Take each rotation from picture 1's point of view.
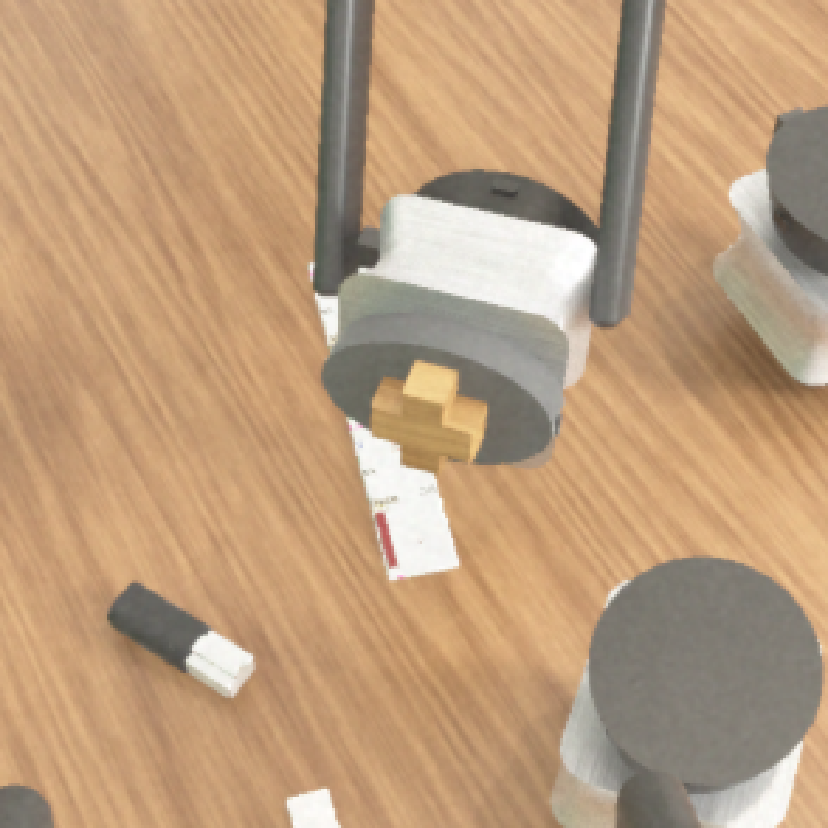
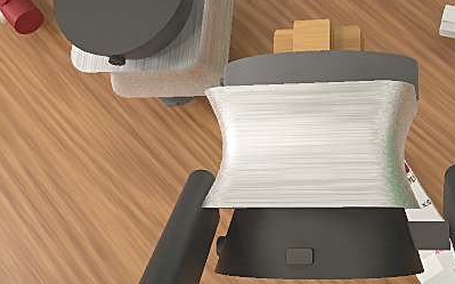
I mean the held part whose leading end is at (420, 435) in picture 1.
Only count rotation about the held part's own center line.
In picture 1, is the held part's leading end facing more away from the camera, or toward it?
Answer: toward
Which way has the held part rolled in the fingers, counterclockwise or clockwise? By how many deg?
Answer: clockwise, 9 deg
